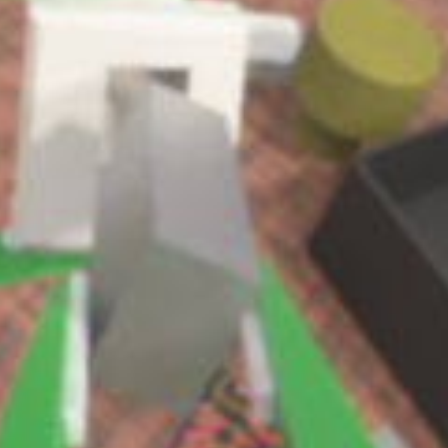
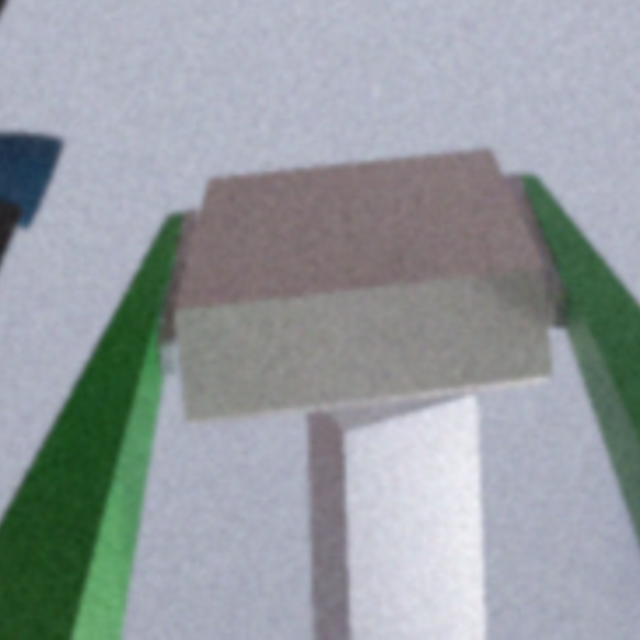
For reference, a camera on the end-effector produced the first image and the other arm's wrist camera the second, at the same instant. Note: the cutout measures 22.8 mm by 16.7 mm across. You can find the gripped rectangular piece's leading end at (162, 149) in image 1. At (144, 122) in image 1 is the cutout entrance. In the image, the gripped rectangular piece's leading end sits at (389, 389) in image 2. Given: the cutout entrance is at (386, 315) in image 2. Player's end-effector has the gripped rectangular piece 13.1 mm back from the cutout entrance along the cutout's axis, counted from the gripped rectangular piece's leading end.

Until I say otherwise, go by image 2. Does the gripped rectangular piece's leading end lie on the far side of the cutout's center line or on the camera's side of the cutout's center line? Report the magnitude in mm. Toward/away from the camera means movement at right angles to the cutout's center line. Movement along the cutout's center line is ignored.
far side, 2.1 mm
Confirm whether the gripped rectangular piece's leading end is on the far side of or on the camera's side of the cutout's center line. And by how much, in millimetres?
far side, 2.1 mm
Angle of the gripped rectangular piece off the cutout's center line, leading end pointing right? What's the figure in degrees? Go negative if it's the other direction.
3
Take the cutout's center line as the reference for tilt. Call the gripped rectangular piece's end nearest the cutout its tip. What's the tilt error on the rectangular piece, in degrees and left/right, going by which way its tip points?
3° right
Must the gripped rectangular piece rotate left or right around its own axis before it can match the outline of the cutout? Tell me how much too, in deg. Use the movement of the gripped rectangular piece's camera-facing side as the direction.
left, 22°
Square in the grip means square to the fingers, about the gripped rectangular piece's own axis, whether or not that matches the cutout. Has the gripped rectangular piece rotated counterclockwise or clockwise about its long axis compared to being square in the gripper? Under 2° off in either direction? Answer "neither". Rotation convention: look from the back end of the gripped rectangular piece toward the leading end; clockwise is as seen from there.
clockwise
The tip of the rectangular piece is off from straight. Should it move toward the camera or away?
toward
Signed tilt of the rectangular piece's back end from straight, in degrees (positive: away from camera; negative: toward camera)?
-5°
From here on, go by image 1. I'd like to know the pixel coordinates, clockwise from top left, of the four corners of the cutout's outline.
(107, 64), (191, 68), (181, 178), (98, 176)
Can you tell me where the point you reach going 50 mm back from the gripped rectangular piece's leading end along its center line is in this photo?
(169, 294)
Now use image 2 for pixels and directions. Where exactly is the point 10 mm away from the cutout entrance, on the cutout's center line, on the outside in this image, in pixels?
(391, 377)
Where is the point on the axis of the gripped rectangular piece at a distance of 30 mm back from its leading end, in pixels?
(395, 583)
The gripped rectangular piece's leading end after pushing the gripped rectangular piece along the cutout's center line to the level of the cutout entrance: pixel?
(383, 309)
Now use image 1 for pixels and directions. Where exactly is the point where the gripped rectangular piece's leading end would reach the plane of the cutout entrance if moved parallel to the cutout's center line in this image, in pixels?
(155, 124)
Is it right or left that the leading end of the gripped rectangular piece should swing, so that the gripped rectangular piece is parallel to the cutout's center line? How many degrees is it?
left, 6°
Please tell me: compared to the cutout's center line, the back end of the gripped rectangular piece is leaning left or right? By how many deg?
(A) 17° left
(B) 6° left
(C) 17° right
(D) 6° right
B
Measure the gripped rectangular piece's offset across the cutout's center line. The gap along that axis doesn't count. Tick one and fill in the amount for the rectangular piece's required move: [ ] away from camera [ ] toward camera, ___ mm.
Toward camera, 1.1 mm
